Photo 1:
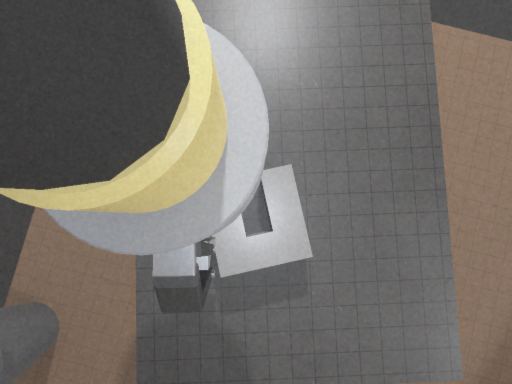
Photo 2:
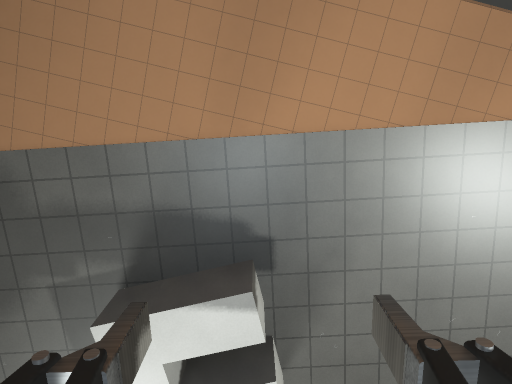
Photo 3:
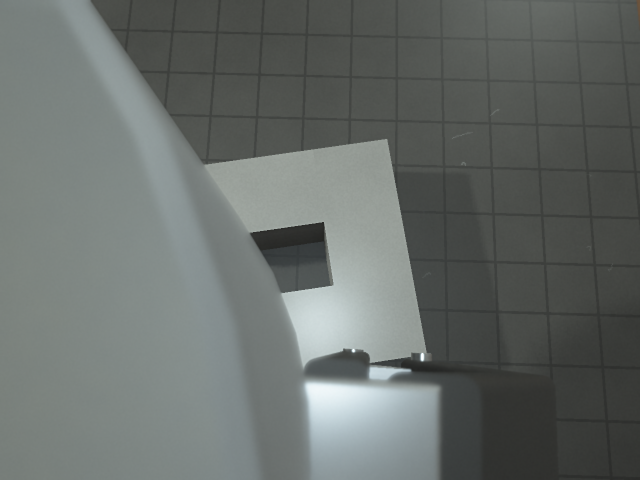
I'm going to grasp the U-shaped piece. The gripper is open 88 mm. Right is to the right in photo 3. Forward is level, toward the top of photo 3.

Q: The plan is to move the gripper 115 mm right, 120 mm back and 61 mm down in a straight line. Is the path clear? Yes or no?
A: No
